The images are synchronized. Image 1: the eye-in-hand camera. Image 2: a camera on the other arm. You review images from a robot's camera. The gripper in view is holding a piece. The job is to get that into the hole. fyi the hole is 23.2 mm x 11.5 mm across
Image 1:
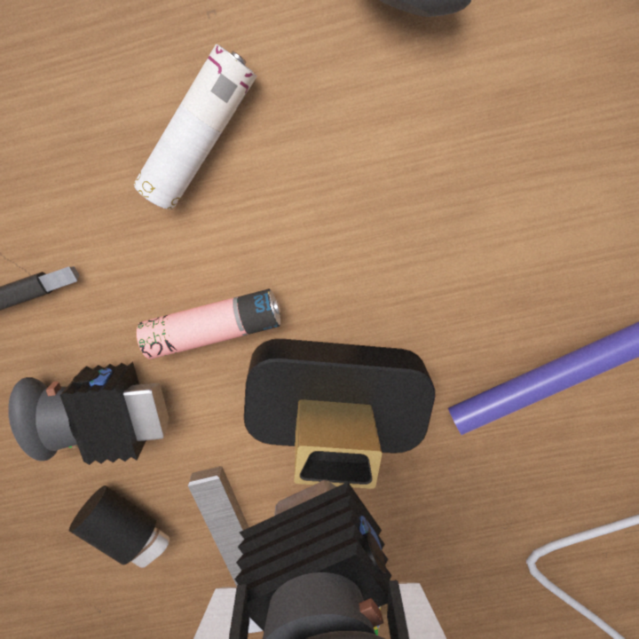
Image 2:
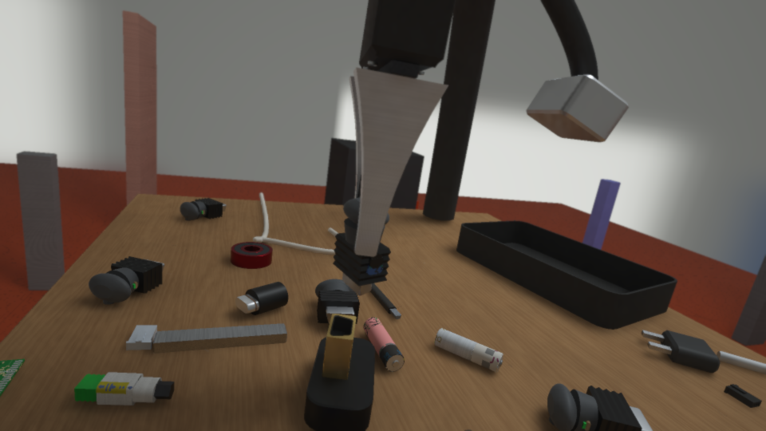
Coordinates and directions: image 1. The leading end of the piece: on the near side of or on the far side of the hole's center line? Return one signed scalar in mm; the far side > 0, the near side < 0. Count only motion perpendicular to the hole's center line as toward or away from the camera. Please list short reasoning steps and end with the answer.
Image 1: leading end at (309,502), hole at (337,467)
Image 2: leading end at (357,286), hole at (342,325)
Let g be the gap along the axis, d the offset away from image 1's camera, and s the offset to the right in image 1
s ≈ -9.0 mm
In image 1 it looks 8.6 mm out along the axis: 0.65 g + 0.76 d + 0.03 s = 8.6
In image 2 it looks 24.2 mm out along the axis: 0.86 g - 0.06 d - 0.5 s = 24.2
Solving: g = 22.4 mm, d = -7.5 mm
Answer: -7.5
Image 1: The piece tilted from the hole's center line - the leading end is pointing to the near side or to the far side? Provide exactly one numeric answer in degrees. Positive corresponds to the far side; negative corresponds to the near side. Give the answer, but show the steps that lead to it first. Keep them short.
If it were straight, the piece would be seen about 44° from end-on
It's seen about 45° from end-on
Its back end leans 45 - 44 = 1° to the far side, so its leading end points to the near side
Answer: -1
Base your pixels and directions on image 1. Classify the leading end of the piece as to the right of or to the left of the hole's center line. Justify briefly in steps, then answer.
Leading end at (309,502), hole at (337,467)
Gap along the axis ≈ 22.3 mm
Pushed straight in, it lands at (308,451)
Its miss has a component of 27.9 px left
Scale that way ≈ 3.09 px/mm
Offset = 27.9 / 3.09 = 9.0 mm
Answer: Left
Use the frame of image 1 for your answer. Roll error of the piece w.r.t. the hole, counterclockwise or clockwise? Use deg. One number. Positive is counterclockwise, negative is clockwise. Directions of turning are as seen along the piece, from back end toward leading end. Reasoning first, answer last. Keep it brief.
Across its leading end, its midline runs from (277,516) to (341,487)
Matched to the hole, that would run from (272,501) to (345,503)
So it's rolled about 35° counterclockwise
Answer: +35
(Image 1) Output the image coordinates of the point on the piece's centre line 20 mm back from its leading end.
(313,563)
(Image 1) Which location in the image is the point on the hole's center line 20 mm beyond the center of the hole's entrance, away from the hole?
(341,514)
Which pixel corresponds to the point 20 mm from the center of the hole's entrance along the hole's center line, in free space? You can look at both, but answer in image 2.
(346,296)
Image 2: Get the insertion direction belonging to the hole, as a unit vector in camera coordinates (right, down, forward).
[-0.14, 0.96, 0.26]
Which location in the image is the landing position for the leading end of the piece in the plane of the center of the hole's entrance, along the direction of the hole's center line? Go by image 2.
(352,318)
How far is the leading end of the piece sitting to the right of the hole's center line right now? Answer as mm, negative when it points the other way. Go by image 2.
+6.0
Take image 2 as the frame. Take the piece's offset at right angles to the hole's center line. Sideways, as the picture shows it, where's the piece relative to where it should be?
Too far right
